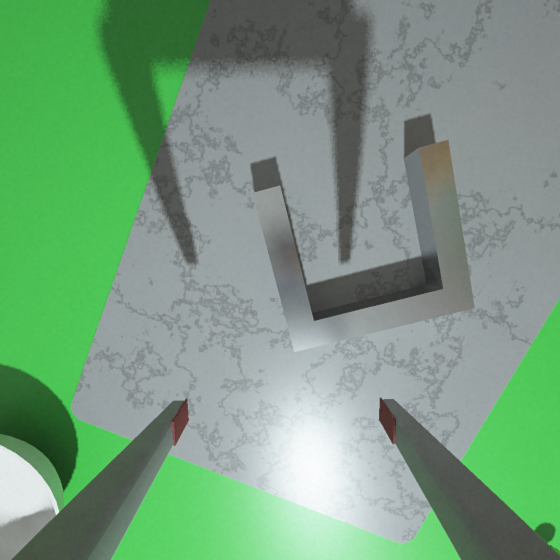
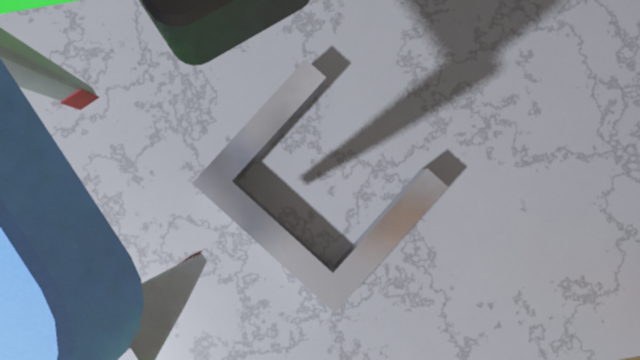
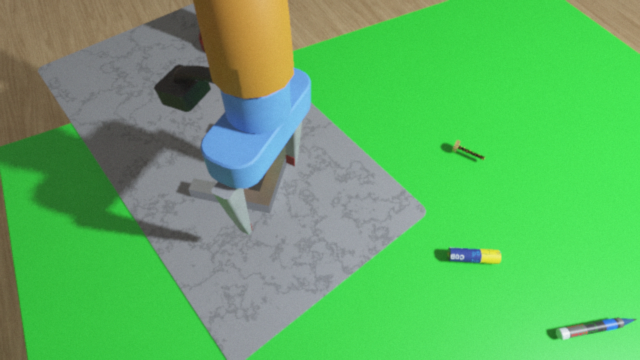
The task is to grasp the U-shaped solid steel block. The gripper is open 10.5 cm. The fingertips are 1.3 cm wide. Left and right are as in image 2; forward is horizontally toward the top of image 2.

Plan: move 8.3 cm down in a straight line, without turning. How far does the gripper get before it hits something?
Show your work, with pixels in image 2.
Path of the gripper's tip: (140, 180) to (188, 182)
Height above the table: 7.0 cm to -1.4 cm
After 7.0 cm, a finger hits the table at (228, 236).
Answer: About 7.0 cm
